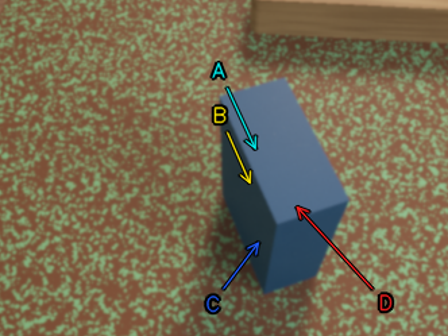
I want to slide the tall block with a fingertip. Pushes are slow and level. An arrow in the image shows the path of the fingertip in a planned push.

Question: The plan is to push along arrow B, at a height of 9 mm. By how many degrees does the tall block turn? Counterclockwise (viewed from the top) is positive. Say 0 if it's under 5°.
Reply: 0
